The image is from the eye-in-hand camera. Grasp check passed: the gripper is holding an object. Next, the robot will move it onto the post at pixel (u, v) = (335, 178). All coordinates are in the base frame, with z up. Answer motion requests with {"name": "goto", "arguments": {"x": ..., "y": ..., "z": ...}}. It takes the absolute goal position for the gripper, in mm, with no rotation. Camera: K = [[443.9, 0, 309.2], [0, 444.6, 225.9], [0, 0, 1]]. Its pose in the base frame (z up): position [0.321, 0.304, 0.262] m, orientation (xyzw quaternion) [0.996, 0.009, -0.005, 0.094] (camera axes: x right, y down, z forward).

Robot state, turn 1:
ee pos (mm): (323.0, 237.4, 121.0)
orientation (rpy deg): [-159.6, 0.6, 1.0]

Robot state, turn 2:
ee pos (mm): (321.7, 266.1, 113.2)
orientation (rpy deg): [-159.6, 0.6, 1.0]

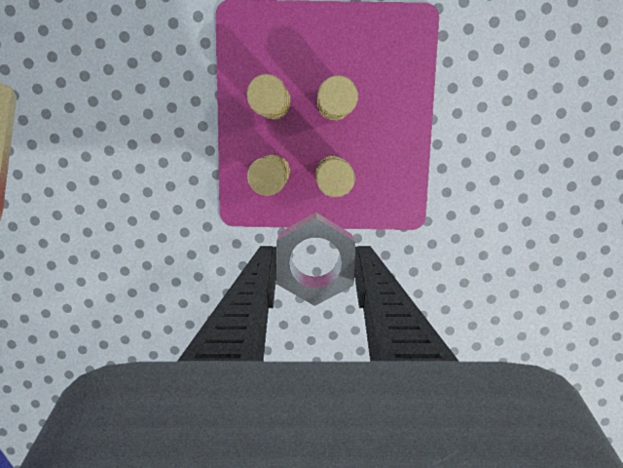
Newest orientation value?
[-159.6, 0.6, 1.0]
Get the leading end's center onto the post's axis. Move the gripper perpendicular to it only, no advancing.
{"name": "goto", "arguments": {"x": 329.5, "y": 291.0, "z": 113.2}}
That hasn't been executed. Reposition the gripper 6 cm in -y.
{"name": "goto", "arguments": {"x": 321.7, "y": 206.1, "z": 113.2}}
